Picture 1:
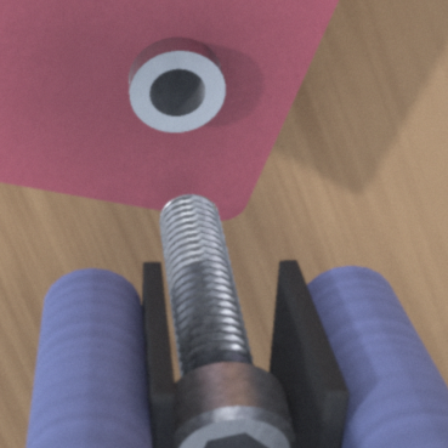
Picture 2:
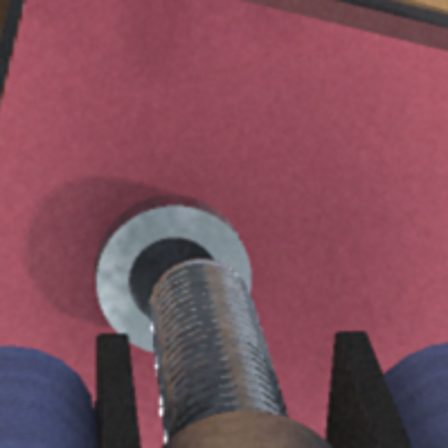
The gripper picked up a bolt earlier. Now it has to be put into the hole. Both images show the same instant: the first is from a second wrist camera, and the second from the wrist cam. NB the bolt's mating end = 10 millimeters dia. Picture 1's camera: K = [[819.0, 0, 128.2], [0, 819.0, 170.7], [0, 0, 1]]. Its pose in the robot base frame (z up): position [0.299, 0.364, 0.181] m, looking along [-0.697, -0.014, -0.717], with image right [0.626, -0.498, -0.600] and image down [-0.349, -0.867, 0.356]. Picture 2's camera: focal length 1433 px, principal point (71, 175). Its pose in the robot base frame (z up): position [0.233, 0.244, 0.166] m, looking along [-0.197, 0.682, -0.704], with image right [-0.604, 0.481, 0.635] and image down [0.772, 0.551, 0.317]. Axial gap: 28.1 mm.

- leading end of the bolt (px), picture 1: (188, 216)
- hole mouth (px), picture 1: (177, 93)
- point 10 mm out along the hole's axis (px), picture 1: (181, 123)
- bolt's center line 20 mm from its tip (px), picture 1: (204, 300)
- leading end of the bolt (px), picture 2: (200, 305)
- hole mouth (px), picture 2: (174, 281)
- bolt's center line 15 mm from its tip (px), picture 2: (213, 369)
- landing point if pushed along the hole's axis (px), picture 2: (175, 230)
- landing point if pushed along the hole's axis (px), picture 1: (175, 120)
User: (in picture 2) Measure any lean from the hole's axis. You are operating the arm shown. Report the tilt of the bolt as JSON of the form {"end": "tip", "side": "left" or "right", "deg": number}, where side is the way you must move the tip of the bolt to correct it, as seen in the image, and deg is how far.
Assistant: {"end": "tip", "side": "left", "deg": 2}
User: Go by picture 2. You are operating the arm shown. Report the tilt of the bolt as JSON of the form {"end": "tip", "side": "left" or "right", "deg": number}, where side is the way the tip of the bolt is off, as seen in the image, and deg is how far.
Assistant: {"end": "tip", "side": "right", "deg": 2}
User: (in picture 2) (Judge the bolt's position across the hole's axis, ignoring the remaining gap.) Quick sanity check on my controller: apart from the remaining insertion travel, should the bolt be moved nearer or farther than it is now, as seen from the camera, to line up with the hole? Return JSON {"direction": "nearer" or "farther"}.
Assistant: {"direction": "farther"}
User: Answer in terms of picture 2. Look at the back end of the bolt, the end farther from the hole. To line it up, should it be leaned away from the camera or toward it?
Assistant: Toward it
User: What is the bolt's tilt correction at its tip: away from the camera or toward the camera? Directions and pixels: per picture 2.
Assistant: The tip needs 3° away from the camera.
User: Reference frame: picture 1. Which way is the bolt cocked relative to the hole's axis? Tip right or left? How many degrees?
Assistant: 2 degrees left
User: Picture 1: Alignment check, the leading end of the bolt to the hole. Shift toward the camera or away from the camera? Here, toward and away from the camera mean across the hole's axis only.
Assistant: toward
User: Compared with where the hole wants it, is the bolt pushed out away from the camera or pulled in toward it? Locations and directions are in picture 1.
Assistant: Pushed out
